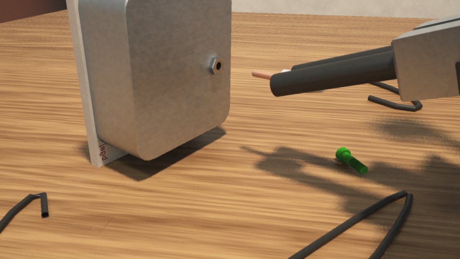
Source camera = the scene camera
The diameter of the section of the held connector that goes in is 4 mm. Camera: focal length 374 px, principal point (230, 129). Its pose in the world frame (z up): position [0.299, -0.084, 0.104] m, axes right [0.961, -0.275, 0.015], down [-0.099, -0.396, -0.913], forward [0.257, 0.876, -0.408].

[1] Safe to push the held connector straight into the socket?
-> Yes. It's lined up and straight, so guide it straight in.
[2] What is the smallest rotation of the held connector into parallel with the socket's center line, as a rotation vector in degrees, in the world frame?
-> [0, 0, 0]
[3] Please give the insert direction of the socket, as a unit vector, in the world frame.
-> [-0.62, 0.79, 0.00]
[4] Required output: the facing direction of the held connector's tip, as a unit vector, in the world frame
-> [-0.62, 0.79, -0.01]
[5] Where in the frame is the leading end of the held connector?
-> (253, 72)
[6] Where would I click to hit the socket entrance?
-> (218, 66)
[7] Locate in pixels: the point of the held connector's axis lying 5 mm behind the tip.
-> (261, 74)
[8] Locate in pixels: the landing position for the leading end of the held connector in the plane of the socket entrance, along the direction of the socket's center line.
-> (218, 65)
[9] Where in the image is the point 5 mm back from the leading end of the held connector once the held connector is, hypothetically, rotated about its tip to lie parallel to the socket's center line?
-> (261, 74)
